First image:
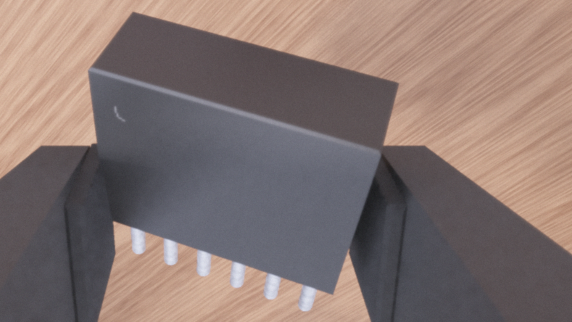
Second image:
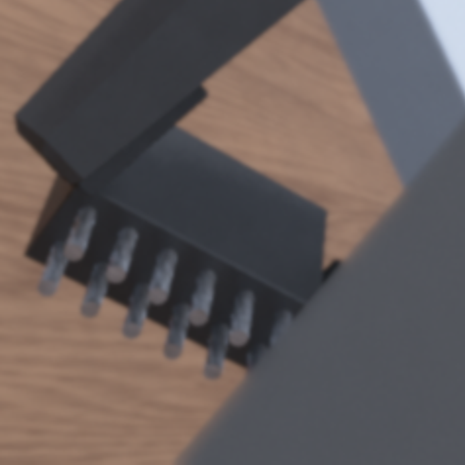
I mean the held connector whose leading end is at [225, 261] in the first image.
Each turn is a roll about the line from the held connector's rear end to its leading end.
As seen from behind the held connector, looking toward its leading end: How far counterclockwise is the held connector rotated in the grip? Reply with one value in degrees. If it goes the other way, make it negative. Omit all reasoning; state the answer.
-20
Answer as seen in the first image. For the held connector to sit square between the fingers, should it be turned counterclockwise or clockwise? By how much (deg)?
counterclockwise, 20 degrees
